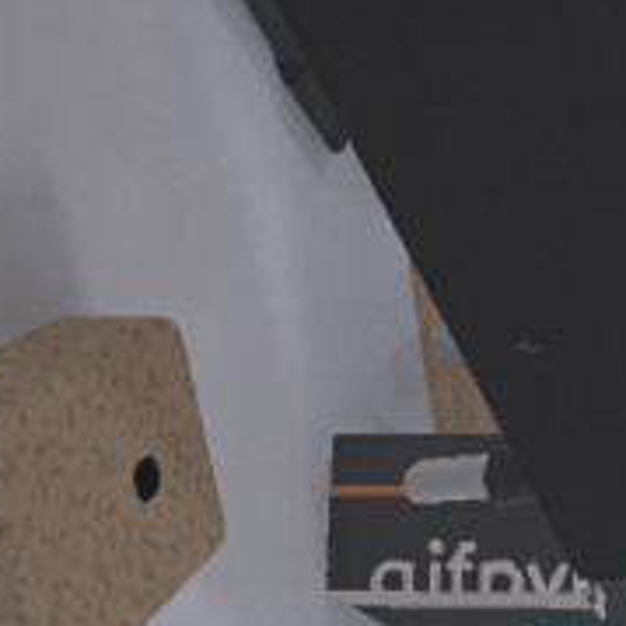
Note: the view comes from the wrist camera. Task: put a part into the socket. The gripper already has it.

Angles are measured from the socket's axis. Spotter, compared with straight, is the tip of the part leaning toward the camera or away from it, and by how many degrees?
Away from the camera, 20°

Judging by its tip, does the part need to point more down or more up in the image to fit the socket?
up
